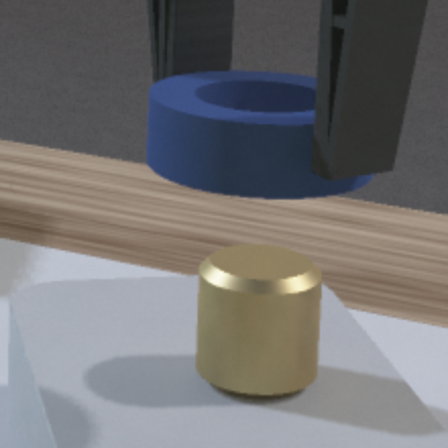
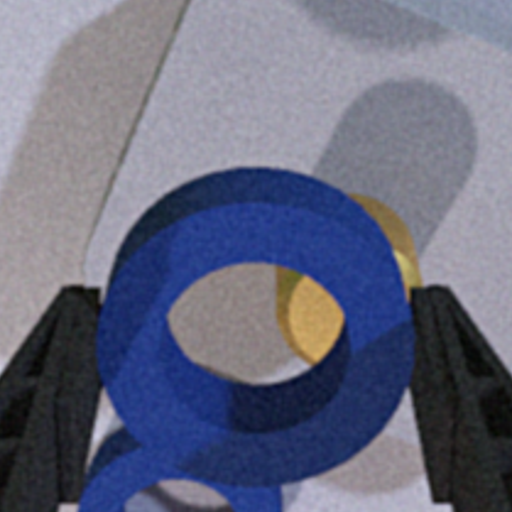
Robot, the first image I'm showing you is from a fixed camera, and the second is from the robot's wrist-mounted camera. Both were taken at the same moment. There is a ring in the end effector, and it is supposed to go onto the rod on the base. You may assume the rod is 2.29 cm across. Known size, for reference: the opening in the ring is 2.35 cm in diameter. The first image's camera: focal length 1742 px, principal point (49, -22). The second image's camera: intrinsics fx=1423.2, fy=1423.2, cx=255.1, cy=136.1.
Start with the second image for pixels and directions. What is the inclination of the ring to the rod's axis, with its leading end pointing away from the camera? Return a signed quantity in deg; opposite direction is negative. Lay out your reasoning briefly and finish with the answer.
Leading end at (255, 305)
10 mm back along its center line: (255, 340)
If it were straight, that would be at (254, 338)
The difference has a component of 1.9 px farther from the camera
At about 7.3 px/mm, that's 1.9 / 7.3 = 0.3 mm
Its back end leans asin(0.3 / 10) = 2° that way, so its leading end points closer to the camera
Answer: -2

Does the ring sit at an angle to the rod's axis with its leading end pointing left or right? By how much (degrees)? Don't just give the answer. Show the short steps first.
Leading end at (255, 305)
10 mm back along its center line: (255, 340)
If it were straight, that would be at (254, 338)
The difference has a component of 1.1 px right
At about 8.03 px/mm, that's 1.1 / 8.03 = 0.1 mm
Its back end leans asin(0.1 / 10) = 1° that way, so its leading end points left
Answer: 1° left

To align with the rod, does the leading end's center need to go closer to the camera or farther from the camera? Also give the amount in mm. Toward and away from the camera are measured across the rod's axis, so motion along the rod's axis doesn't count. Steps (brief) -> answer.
The second image: leading end at (255, 305), rod at (351, 313)
The first image: leading end at (259, 166), rod at (260, 261)
Let g be the gap along the axis, d the offset away from the second image's camera, and s the offset to the right in the second image
s ≈ -13.4 mm
In the second image it looks -2.5 mm out along the axis: 0.43 g + 0.9 d + 0.07 s = -2.5
In the first image it looks 16.2 mm out along the axis: 0.94 g + 0.23 d + 0.26 s = 16.2
Solving: g = 24.2 mm, d = -13.3 mm
Answer: 13.3 mm farther
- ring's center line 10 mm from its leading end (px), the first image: (262, 110)
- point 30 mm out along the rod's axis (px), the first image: (267, 105)
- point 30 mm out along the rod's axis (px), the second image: (363, 412)
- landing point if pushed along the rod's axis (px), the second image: (258, 235)
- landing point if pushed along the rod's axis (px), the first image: (253, 298)

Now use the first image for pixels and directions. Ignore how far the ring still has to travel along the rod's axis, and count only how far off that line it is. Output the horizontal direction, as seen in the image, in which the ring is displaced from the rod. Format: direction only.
left

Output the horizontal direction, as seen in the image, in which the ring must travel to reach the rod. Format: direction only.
right
